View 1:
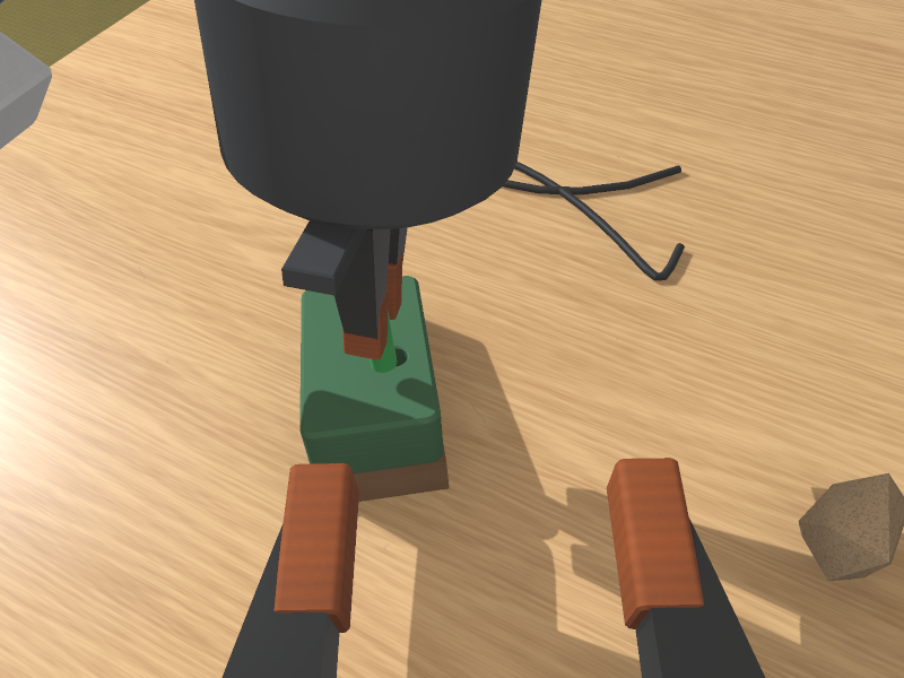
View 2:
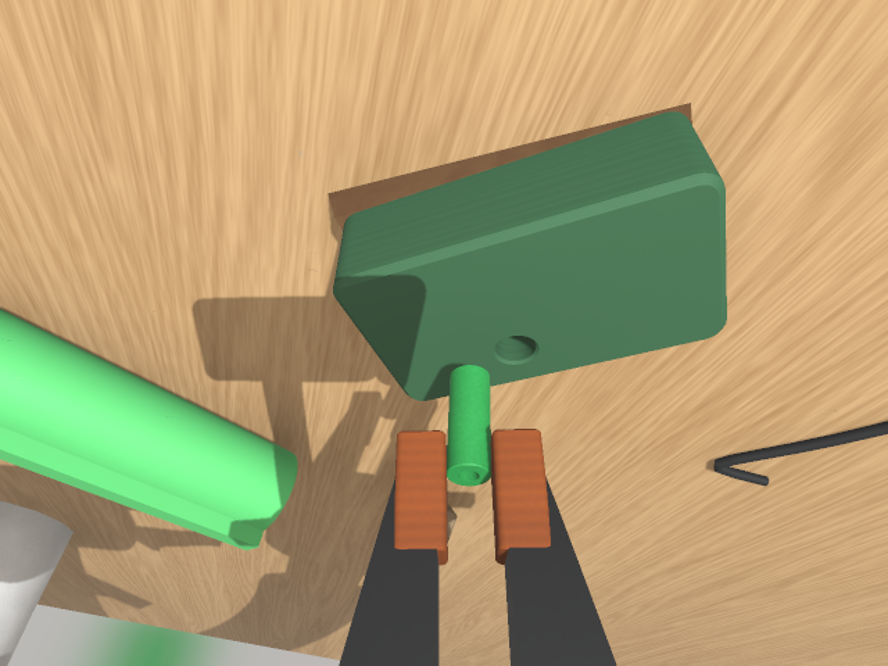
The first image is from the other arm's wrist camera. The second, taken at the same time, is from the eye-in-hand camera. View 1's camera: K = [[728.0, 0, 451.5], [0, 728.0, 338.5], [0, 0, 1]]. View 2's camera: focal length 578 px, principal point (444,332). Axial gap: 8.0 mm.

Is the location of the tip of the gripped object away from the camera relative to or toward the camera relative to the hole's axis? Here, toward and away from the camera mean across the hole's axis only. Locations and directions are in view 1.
toward
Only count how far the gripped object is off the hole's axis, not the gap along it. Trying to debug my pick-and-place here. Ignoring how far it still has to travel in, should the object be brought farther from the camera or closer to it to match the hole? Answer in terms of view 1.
Farther
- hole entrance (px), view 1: (394,356)
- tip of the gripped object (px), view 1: (383,362)
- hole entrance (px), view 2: (516,350)
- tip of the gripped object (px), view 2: (469,377)
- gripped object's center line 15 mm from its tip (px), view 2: (469,432)
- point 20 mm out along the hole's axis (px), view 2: (523,421)
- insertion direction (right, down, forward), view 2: [0.00, -0.75, 0.66]
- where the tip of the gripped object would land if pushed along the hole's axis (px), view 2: (468,351)
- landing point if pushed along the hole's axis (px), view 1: (386,378)
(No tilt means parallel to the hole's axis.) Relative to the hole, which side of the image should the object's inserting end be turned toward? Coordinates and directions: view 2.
Left
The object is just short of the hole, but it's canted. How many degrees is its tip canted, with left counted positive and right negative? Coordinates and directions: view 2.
-2°
